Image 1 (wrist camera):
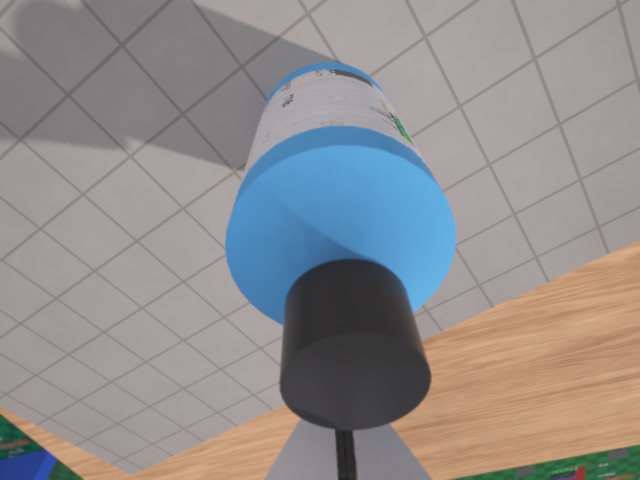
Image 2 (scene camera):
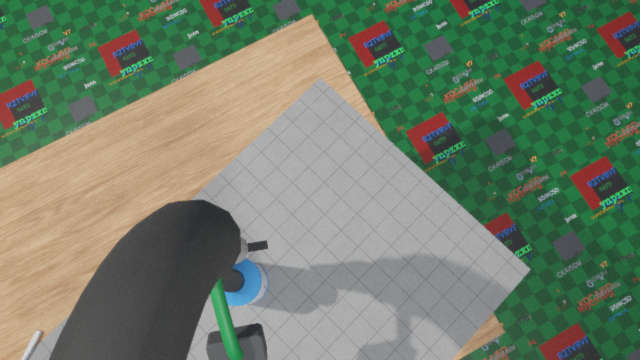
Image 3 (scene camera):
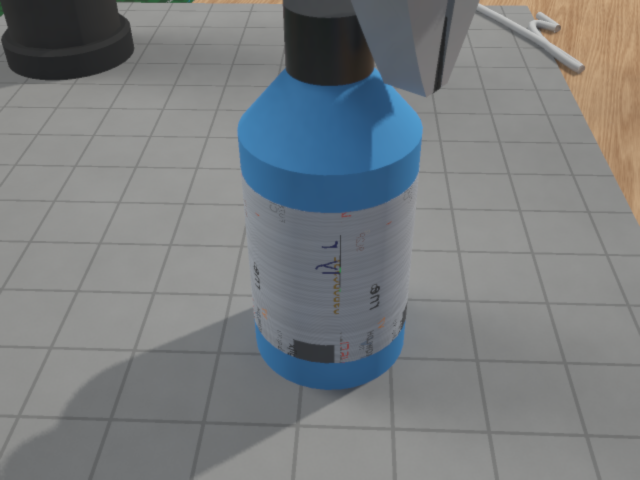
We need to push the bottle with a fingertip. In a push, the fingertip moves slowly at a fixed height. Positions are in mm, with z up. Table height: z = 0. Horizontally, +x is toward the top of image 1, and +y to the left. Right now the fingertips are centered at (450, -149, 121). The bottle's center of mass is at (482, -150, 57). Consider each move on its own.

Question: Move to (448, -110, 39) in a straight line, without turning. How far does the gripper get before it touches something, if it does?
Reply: About 21 mm

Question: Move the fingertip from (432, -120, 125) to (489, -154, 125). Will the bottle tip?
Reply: Yes

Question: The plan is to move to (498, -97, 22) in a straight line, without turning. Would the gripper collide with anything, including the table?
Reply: Yes.
